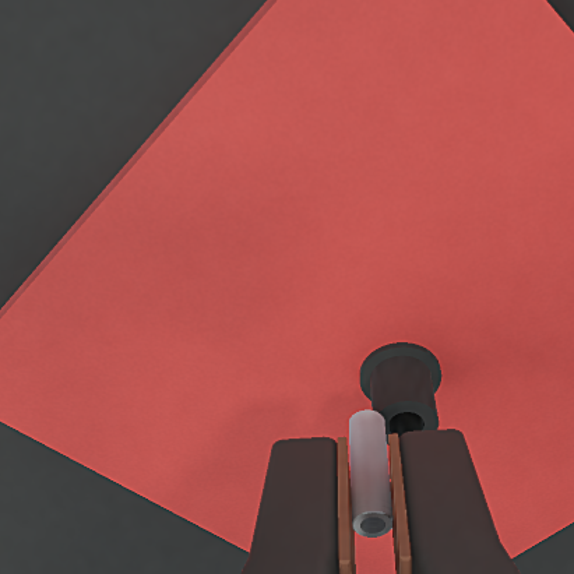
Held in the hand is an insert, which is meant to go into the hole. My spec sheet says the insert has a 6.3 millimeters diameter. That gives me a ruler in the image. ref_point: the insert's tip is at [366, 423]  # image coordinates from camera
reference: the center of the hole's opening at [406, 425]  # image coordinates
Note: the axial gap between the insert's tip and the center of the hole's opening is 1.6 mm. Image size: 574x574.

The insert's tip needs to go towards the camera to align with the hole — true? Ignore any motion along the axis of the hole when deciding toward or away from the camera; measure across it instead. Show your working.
Leading end at [366, 423], hole at [406, 425]
Gap along the axis ≈ 1.6 mm
Pushed straight in, it lands at [366, 416]
Its miss has a component of 12.0 px towards the camera
Scale that way ≈ 4.06 px/mm
Offset = 12.0 / 4.06 = 3.0 mm
Final answer: no

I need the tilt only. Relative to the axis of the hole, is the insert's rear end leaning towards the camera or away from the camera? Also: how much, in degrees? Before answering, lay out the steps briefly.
If it were straight, the insert would be seen about 45° from end-on
It's seen about 45° from end-on
Its rear end leans 45 - 45 = 0°
Final answer: 0°
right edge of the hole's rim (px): [424, 423]
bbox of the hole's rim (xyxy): [388, 412, 424, 437]
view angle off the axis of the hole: 45°
